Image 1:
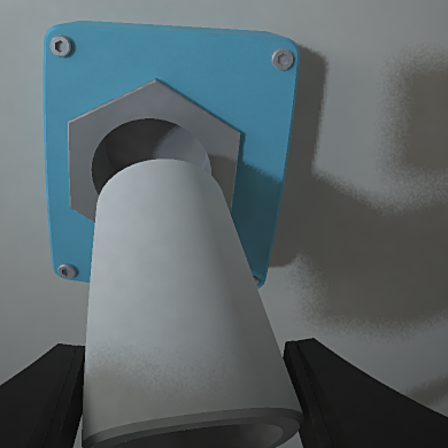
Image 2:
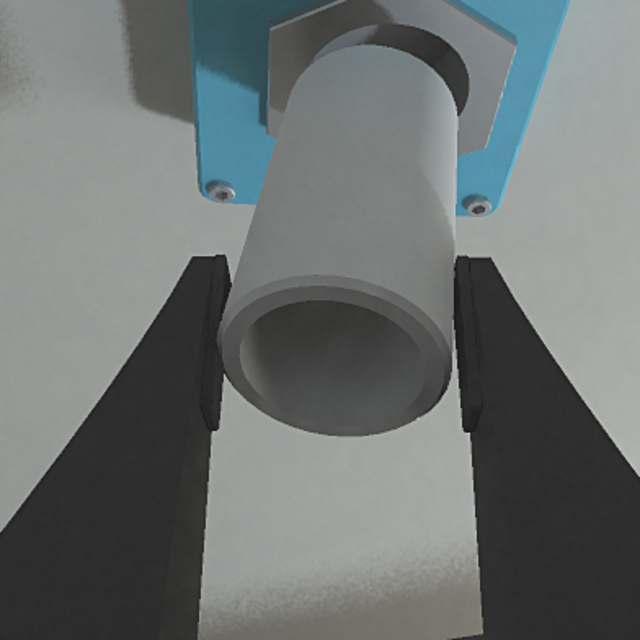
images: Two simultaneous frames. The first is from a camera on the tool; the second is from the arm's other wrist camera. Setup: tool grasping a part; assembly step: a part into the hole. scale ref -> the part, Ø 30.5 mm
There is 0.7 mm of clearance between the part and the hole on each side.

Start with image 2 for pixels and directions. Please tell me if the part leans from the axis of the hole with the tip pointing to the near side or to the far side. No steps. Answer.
Far side

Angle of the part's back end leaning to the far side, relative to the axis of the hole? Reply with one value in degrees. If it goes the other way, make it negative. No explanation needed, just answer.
-10

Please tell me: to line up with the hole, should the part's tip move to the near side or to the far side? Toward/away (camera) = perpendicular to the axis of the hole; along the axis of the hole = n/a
Far side

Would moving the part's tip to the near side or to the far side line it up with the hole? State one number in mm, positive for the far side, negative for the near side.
4.2

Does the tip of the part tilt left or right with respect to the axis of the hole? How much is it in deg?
Right, 6°
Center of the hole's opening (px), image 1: [150, 175]
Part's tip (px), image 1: [161, 211]
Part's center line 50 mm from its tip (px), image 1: [189, 408]
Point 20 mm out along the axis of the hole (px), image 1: [144, 212]
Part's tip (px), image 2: [371, 122]
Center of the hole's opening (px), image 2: [385, 93]
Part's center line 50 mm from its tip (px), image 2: [338, 324]
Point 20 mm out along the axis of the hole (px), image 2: [389, 168]
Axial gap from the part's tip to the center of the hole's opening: 12.6 mm
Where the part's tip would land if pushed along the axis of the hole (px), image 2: [369, 76]
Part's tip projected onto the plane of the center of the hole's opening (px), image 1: [163, 188]
